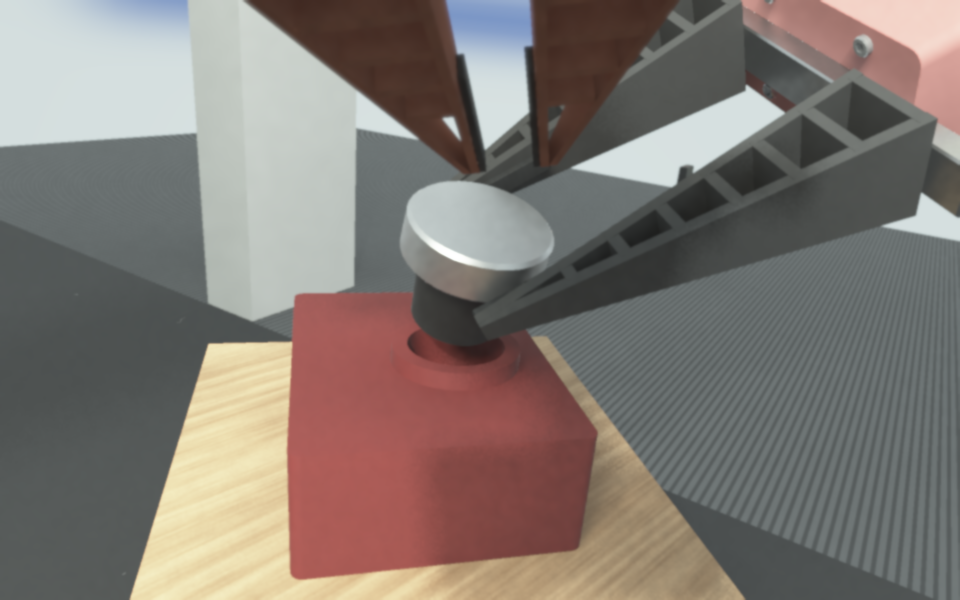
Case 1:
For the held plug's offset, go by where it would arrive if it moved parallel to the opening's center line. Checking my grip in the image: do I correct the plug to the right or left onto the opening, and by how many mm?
Right, 0.9 mm
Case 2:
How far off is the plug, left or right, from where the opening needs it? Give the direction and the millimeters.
0.9 mm left
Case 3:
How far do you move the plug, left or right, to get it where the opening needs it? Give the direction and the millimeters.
0.9 mm right
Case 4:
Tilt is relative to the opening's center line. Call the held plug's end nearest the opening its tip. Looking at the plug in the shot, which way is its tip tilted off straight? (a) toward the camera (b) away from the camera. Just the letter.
b
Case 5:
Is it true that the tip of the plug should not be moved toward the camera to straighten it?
No
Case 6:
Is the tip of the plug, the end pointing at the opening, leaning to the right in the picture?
No
